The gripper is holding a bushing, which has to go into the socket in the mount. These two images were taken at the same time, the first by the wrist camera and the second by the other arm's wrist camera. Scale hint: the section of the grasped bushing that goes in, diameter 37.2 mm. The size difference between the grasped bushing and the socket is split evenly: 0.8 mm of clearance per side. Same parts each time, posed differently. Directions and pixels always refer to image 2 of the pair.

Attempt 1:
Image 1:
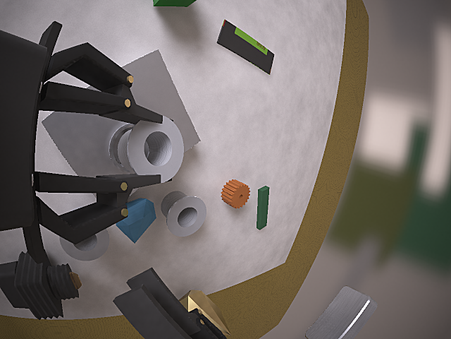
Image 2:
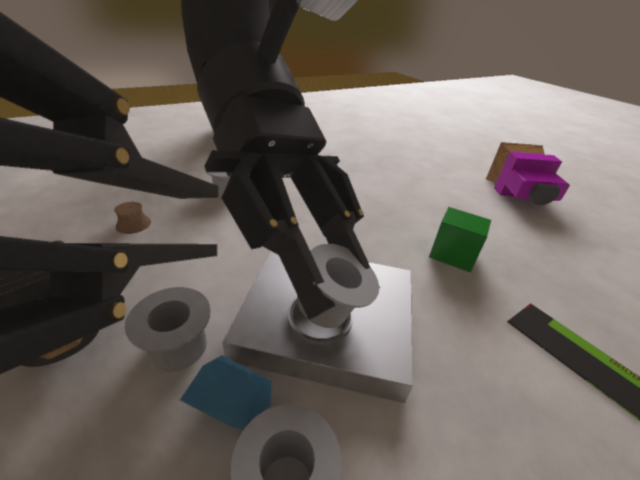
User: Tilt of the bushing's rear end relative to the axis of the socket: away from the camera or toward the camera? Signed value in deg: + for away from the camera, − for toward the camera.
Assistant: 0

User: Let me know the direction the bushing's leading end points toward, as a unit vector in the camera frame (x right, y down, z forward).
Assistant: [-0.41, 0.71, 0.58]

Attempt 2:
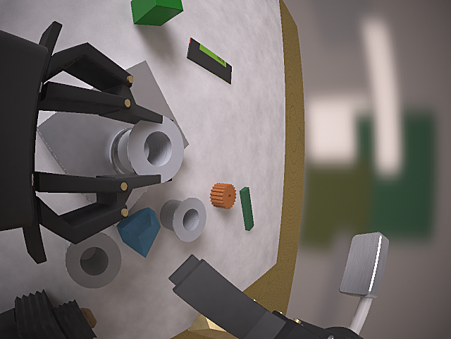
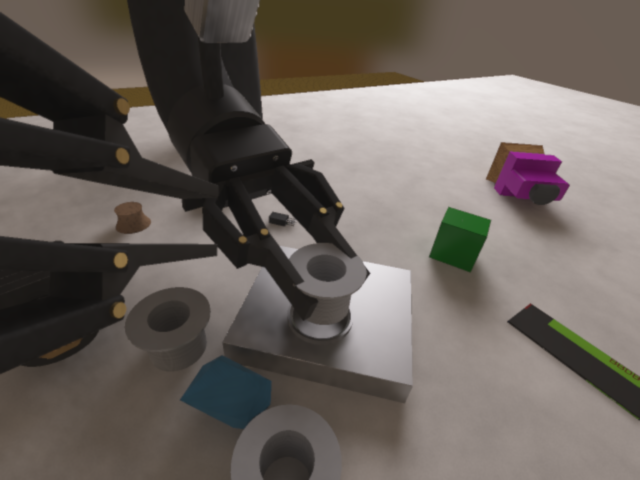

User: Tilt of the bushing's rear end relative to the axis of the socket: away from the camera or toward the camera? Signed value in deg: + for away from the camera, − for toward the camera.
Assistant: 0

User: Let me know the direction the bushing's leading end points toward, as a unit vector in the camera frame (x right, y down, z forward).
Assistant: [-0.07, 0.79, 0.61]
